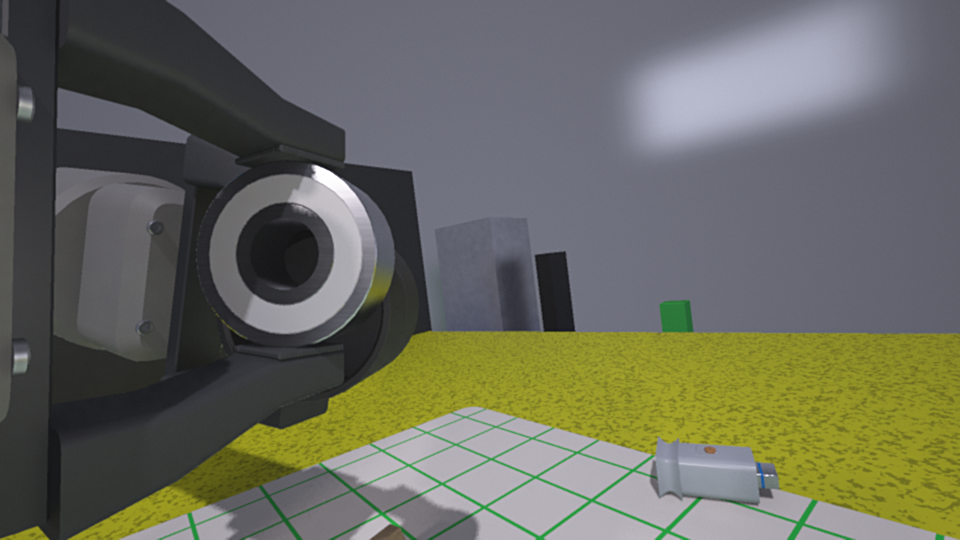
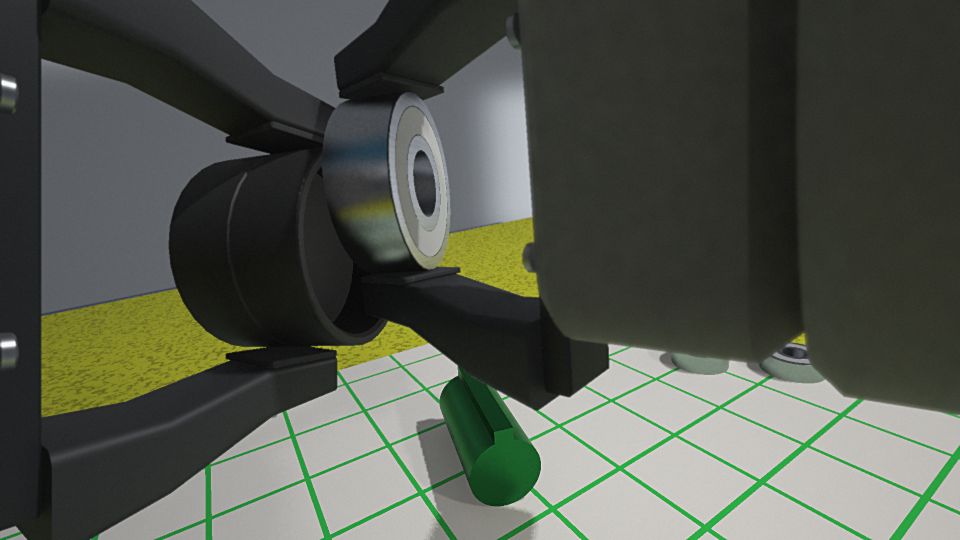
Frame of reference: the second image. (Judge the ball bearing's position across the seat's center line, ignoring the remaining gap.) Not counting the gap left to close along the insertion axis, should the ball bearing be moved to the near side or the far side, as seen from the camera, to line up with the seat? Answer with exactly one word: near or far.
near
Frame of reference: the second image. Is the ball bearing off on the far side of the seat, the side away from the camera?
Yes
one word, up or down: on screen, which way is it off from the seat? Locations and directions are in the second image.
up
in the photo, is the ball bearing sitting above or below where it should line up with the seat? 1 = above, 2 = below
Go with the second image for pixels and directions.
1
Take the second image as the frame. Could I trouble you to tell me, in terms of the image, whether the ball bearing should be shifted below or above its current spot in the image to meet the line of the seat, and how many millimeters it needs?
Below, 14.6 mm
